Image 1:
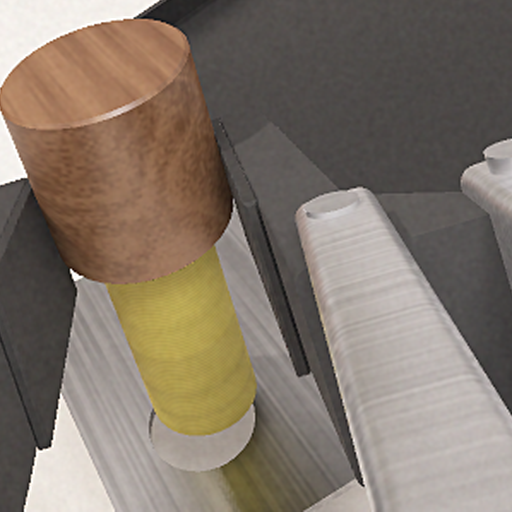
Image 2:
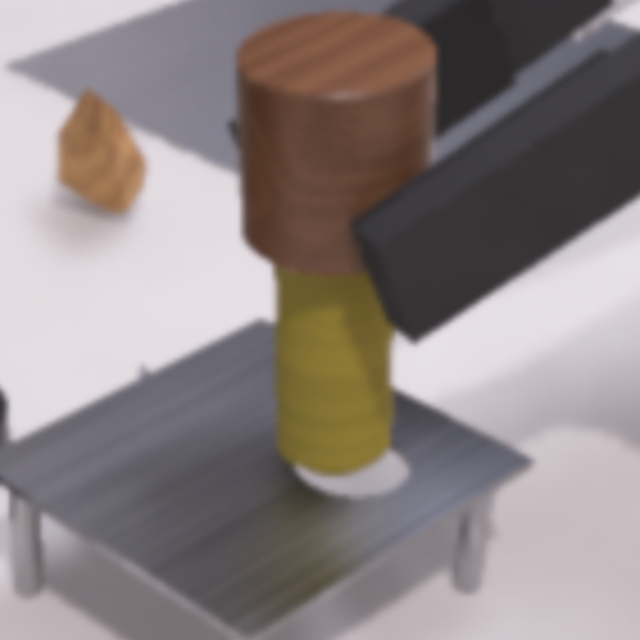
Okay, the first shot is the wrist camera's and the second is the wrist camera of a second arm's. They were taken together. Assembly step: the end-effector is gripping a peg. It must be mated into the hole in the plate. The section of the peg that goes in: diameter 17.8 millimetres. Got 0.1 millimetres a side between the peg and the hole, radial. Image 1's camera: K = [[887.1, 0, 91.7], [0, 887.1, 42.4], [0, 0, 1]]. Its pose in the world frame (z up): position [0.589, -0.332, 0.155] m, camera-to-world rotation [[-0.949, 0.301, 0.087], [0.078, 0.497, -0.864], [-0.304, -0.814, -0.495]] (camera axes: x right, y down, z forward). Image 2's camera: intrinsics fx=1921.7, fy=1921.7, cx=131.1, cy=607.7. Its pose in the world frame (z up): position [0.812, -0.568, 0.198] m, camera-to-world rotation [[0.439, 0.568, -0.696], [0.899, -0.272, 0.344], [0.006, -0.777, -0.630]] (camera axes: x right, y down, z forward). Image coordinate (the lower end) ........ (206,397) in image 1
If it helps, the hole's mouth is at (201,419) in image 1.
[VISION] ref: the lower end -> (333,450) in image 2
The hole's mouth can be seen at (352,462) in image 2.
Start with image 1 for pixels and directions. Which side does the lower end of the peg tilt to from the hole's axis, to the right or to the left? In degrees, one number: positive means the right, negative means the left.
-1

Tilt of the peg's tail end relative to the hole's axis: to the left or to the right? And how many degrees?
1° right

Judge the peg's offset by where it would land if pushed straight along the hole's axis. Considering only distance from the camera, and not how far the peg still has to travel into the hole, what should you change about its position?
Move it closer to the camera

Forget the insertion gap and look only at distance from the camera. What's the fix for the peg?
Move it toward the camera.

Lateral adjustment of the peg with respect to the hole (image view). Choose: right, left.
Left

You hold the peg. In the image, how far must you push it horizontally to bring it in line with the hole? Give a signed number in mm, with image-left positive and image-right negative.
+2.2 mm

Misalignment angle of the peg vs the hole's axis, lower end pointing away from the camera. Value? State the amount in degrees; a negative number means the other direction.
-4

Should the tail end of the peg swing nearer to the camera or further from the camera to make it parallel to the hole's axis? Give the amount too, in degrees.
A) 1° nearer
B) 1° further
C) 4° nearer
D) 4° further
C

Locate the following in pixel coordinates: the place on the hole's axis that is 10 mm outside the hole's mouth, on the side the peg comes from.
(186,382)

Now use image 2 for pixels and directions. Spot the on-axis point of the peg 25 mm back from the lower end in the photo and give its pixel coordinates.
(334,312)

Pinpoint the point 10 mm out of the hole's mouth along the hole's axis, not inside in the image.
(357,409)

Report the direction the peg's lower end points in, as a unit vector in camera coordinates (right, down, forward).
[0.06, 0.76, 0.64]

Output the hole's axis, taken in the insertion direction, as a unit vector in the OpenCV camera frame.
[-0.01, 0.78, 0.63]

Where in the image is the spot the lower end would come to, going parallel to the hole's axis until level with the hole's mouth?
(332,460)

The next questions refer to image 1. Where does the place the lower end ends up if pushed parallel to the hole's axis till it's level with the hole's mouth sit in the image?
(209,404)

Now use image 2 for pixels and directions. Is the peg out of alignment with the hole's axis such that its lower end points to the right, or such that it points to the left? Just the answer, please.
Right

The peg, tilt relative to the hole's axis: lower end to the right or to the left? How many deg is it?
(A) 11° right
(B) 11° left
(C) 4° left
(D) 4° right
D
